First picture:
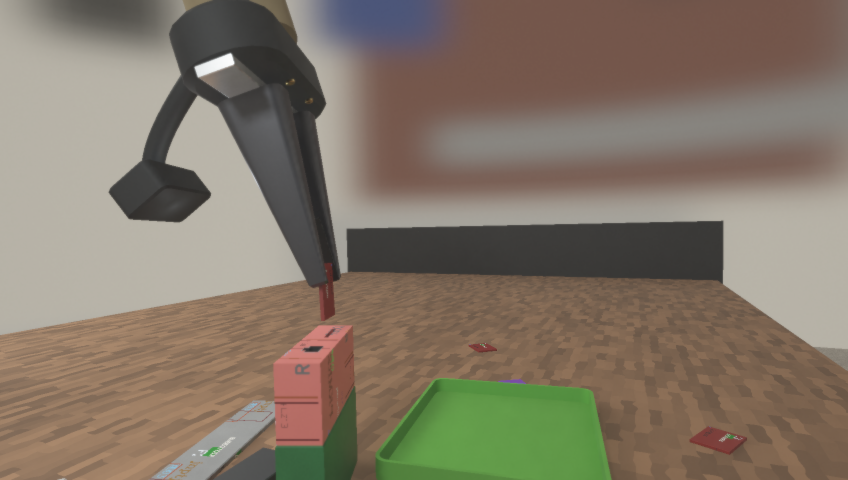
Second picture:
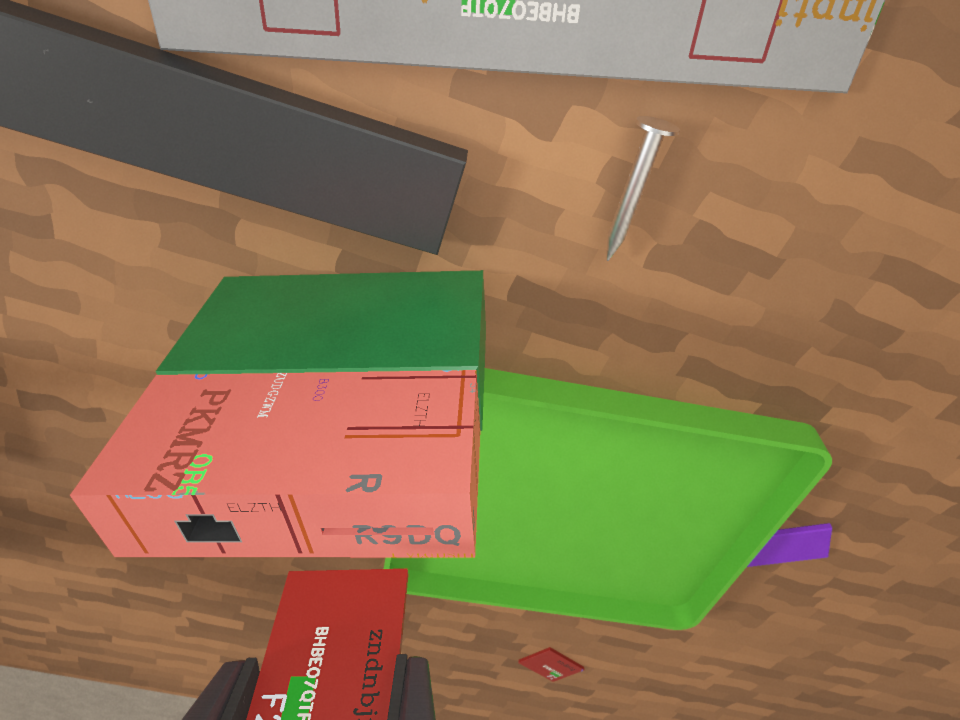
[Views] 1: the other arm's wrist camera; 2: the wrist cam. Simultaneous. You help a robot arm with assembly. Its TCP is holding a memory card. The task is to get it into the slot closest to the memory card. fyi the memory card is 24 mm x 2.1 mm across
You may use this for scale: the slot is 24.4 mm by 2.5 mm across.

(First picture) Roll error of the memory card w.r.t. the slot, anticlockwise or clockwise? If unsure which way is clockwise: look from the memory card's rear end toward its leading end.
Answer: clockwise

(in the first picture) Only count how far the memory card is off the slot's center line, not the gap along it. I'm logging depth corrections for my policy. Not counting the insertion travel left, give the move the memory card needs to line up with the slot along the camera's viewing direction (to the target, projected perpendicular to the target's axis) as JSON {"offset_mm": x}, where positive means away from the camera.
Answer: {"offset_mm": 4.0}

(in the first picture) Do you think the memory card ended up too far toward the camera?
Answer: Yes

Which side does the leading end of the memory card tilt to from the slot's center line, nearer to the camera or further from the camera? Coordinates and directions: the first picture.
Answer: nearer

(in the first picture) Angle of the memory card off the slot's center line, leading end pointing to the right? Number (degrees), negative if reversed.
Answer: 2.0

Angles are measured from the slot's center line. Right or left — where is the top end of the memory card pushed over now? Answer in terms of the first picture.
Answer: It is pushed over to the left.

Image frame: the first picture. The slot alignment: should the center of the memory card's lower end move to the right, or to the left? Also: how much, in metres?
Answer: right, 0.0010 m

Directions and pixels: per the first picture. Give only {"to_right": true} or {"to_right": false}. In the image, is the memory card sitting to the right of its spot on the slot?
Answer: {"to_right": false}
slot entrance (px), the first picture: (330, 332)
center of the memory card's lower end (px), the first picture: (328, 317)
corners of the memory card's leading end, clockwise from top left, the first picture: (321, 321), (331, 315), (335, 314), (324, 321)
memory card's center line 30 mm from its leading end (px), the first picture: (325, 267)
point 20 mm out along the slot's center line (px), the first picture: (329, 299)
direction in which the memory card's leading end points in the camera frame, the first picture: [0.07, 1.00, 0.00]
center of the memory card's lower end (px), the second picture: (349, 572)
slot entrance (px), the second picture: (377, 531)
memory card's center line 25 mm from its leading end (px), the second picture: (324, 702)
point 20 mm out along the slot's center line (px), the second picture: (359, 621)
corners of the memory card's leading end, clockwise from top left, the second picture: (288, 570), (407, 567), (408, 574), (290, 576)
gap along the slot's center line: 0.0098 m
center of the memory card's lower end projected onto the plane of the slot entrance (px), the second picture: (358, 531)
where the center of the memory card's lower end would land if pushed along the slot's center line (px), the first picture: (328, 334)

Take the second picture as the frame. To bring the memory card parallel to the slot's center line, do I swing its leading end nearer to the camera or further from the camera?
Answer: nearer

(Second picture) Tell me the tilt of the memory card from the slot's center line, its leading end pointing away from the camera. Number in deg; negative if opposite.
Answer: 3.4
